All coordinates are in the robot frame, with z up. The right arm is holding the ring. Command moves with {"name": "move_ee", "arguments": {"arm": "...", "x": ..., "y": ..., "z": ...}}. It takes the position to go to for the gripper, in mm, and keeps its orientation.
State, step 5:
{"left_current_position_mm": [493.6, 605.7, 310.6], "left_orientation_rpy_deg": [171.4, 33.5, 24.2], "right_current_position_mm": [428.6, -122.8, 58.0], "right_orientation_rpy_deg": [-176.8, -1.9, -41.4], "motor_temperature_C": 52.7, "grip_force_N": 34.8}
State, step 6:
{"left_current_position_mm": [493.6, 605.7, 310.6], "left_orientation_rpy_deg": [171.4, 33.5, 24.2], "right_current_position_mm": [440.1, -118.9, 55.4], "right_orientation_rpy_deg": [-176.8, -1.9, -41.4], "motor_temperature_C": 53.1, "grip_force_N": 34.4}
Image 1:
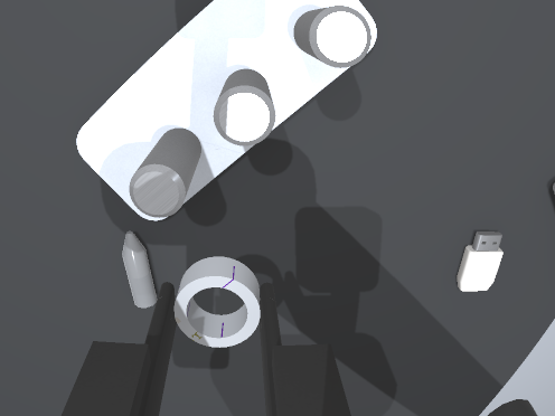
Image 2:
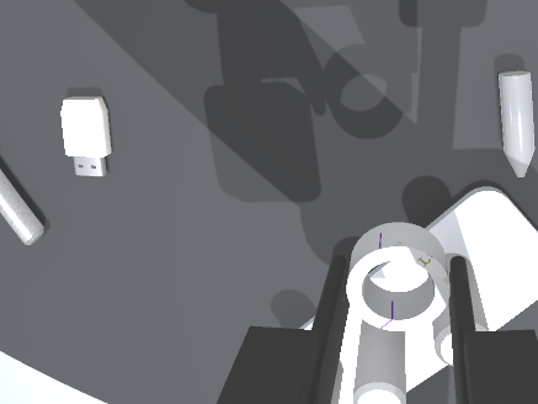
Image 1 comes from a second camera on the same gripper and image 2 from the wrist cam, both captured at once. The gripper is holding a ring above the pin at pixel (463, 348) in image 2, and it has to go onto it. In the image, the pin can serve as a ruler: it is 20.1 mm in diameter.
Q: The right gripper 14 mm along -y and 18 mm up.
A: {"name": "move_ee", "arguments": {"arm": "right", "x": 440.1, "y": -132.9, "z": 73.4}}

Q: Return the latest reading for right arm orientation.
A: [-176.8, -1.9, -41.4]

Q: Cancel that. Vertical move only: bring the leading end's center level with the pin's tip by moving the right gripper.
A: {"name": "move_ee", "arguments": {"arm": "right", "x": 440.1, "y": -118.9, "z": 50.7}}

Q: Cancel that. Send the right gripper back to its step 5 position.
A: {"name": "move_ee", "arguments": {"arm": "right", "x": 428.6, "y": -122.8, "z": 58.0}}
